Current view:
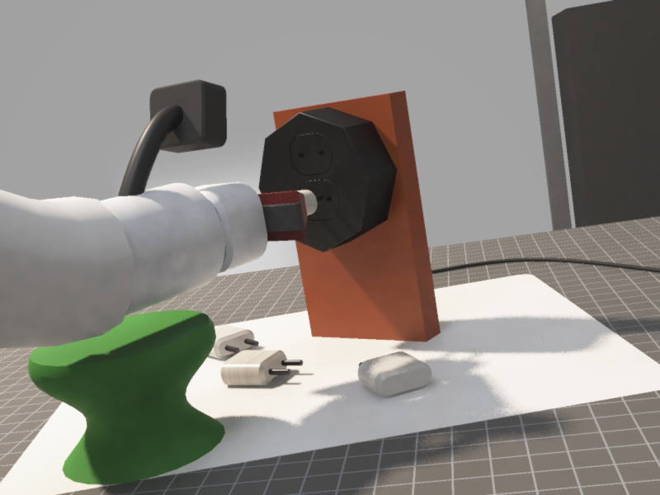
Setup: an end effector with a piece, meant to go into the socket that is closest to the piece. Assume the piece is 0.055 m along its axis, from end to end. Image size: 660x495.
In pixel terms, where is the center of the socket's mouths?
(318, 200)
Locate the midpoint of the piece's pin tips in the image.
(311, 198)
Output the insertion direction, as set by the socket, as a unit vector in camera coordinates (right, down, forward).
[0.58, -0.23, 0.78]
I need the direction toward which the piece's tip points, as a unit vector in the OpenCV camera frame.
[0.58, -0.23, 0.78]
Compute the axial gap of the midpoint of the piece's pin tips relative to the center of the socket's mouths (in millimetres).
2.3 mm
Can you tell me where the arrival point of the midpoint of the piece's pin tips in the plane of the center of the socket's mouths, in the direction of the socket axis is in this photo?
(313, 197)
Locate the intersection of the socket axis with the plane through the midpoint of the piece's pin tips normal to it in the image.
(316, 200)
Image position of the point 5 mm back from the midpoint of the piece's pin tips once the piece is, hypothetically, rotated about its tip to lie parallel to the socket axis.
(307, 199)
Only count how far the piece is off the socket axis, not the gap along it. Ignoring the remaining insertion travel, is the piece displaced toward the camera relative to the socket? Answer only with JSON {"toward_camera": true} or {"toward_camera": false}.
{"toward_camera": false}
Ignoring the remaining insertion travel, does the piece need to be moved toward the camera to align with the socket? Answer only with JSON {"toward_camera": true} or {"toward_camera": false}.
{"toward_camera": true}
